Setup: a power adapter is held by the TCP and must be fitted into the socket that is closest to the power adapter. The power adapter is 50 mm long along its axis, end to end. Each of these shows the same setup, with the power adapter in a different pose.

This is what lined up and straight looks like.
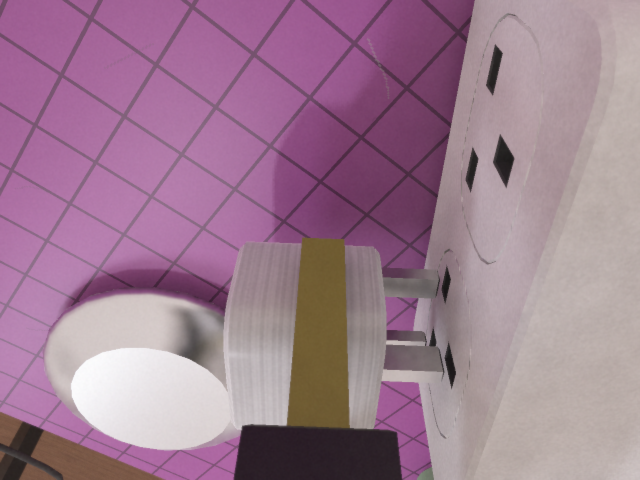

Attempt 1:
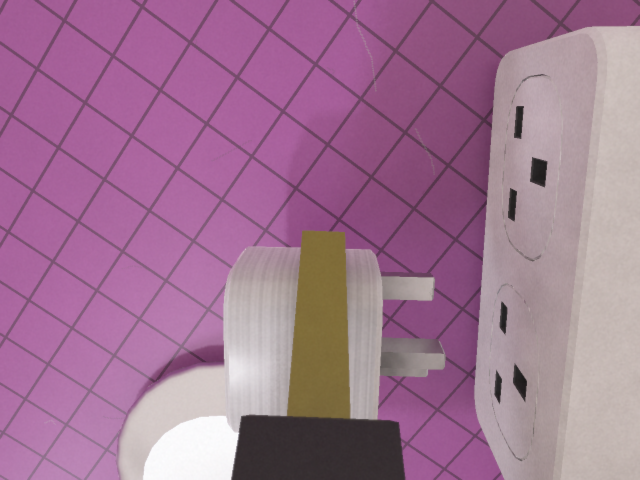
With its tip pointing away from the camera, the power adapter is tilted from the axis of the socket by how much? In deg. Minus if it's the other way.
+0.8
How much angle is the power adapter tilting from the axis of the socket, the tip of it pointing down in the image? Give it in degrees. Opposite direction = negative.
+1.4
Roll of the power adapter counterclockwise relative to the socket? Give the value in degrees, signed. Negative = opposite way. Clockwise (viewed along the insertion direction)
-0.1
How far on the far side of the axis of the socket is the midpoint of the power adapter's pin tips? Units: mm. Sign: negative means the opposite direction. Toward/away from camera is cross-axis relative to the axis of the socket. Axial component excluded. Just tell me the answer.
-15.7

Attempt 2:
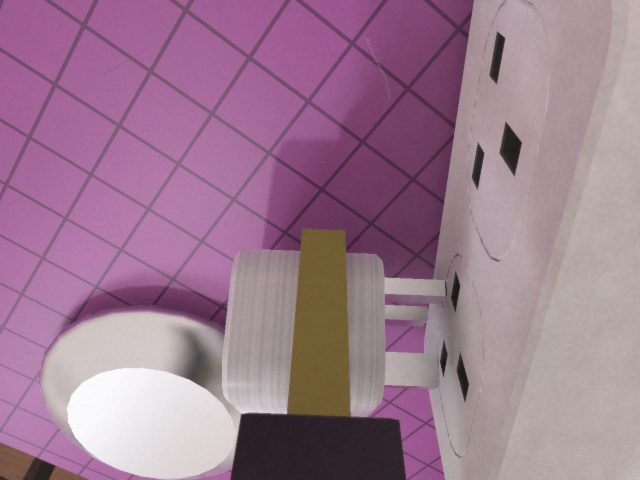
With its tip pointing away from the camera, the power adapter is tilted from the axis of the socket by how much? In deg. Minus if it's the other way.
+1.6
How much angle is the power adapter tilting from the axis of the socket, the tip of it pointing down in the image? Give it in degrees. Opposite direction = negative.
+0.8
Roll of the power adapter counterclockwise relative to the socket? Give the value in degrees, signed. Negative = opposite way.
-34.3
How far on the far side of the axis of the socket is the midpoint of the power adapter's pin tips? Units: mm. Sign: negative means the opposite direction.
+8.0

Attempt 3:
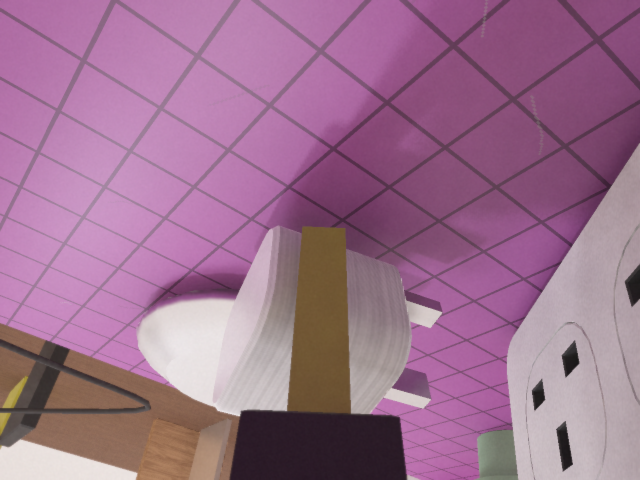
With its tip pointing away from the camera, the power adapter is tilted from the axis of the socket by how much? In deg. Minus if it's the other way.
+19.7
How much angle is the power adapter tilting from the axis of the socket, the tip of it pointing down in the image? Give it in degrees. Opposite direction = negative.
+8.3
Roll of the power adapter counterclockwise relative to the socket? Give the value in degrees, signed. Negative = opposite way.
+16.4
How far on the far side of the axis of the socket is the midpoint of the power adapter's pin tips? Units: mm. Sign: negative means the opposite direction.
+9.1

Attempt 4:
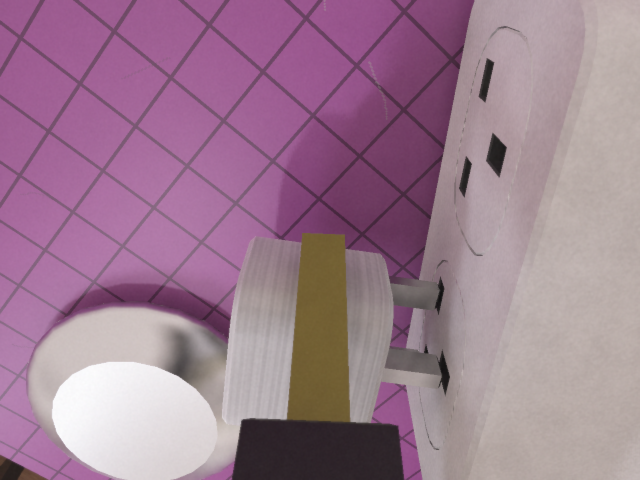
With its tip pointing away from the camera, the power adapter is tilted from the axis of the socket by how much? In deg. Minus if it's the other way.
+2.2
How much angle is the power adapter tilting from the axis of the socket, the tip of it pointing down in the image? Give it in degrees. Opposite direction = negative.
+3.2
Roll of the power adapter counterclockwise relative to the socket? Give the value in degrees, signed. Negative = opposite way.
+1.9
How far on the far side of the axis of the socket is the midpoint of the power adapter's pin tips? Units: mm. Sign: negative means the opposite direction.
+0.5

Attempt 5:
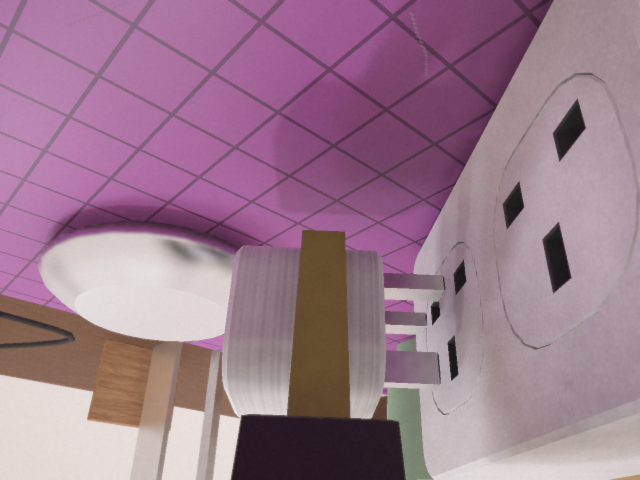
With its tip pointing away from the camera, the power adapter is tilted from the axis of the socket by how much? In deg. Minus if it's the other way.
-3.7
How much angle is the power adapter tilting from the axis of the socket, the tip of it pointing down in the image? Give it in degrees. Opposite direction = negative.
-0.8
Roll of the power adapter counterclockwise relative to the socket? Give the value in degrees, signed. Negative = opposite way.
+2.5
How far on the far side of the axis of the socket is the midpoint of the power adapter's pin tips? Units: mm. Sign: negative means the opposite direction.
-1.3

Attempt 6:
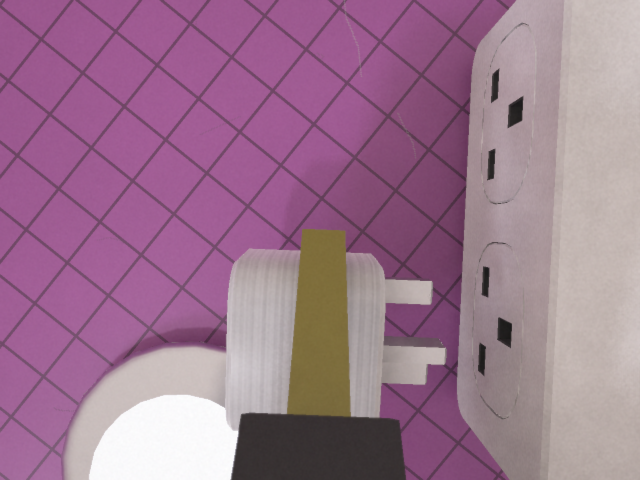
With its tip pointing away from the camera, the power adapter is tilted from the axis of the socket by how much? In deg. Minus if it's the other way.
0.0
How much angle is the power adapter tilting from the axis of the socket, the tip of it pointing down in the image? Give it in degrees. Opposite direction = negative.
0.0
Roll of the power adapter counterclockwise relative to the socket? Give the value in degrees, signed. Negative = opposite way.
-4.7
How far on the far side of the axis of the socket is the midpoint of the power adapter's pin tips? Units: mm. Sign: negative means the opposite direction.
-6.2

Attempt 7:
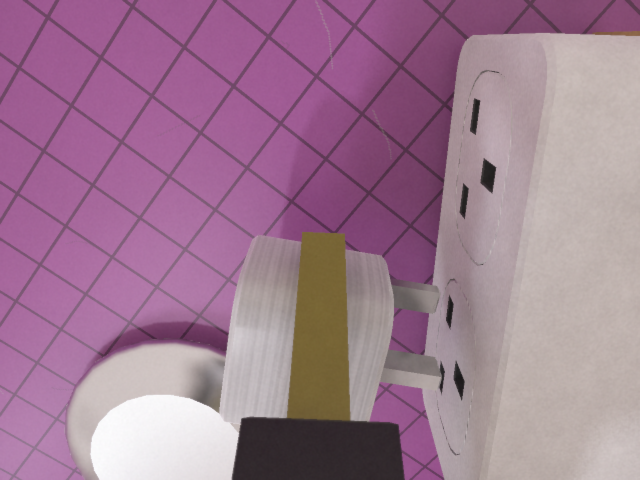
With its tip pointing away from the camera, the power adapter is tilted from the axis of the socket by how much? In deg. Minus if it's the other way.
+4.0
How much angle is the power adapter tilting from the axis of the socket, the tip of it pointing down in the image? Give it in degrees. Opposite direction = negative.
+7.1
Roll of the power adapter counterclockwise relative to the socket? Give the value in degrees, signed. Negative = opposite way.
-2.5
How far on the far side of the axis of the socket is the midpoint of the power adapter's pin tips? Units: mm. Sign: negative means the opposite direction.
-12.1
